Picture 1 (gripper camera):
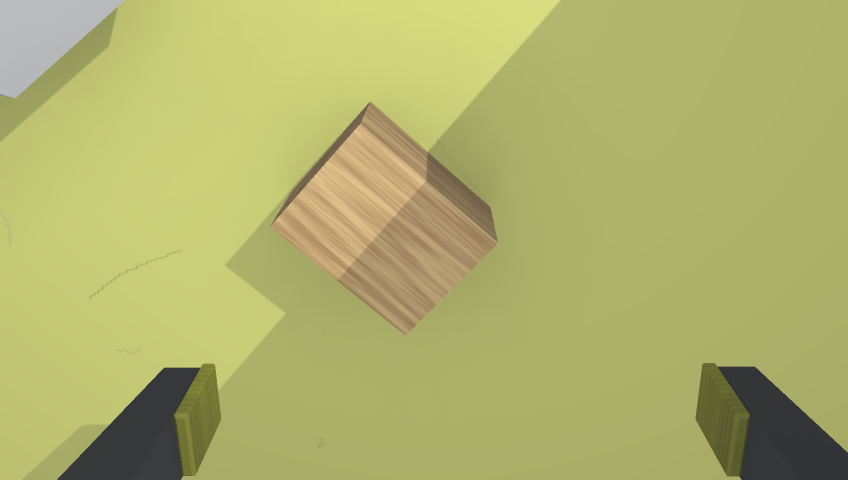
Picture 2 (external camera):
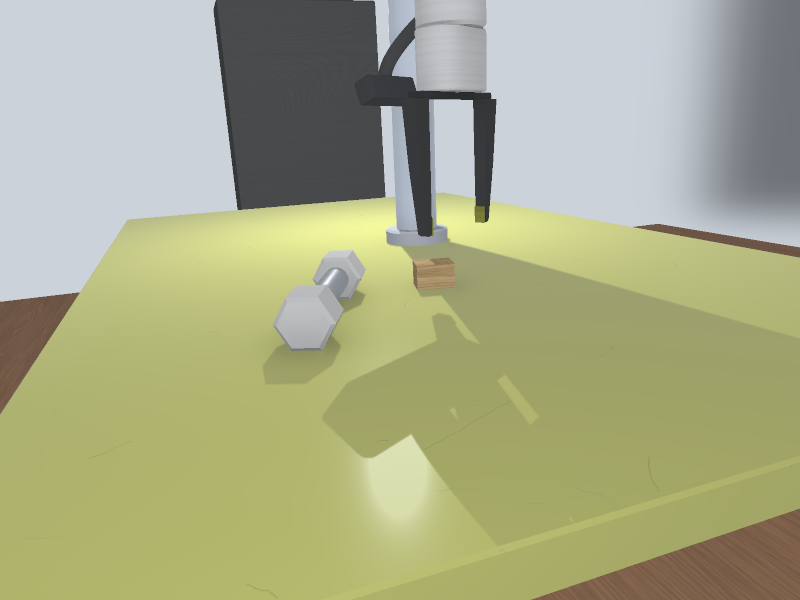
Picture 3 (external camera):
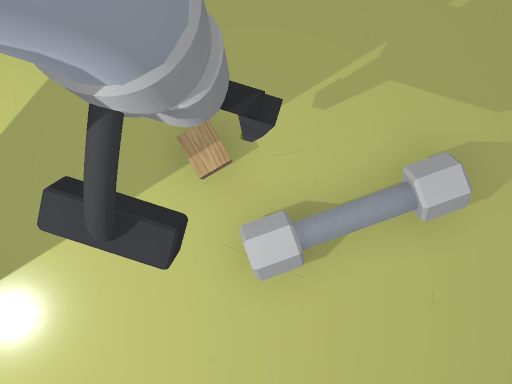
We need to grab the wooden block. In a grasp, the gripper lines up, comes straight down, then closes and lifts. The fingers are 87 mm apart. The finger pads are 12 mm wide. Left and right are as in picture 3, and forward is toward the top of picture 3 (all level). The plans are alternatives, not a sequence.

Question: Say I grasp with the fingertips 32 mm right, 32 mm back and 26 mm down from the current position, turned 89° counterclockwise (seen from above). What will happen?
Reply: The fingers miss it, and close on air.

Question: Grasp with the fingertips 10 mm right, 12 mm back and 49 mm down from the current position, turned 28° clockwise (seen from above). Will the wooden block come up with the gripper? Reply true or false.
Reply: true

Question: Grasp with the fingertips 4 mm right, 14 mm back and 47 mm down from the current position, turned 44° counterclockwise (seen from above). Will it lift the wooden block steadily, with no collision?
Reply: Yes.

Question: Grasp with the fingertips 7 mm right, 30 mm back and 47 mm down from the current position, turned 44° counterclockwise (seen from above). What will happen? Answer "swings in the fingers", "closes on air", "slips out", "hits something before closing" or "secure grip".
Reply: secure grip

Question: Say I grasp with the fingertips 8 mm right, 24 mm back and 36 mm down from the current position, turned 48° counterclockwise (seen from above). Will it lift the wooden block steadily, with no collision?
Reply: Yes

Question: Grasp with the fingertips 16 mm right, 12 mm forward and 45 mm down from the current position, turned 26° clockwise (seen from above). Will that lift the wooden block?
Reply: No

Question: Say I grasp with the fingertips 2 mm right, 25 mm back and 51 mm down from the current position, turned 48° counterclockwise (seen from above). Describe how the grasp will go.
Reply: It's held firmly, and lifts cleanly.

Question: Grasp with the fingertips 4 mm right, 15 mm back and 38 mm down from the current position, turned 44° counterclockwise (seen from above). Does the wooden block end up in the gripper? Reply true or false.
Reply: true

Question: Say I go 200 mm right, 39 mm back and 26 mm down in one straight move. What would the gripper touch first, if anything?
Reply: The dumbbell

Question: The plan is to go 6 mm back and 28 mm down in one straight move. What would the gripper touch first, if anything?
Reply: Nothing
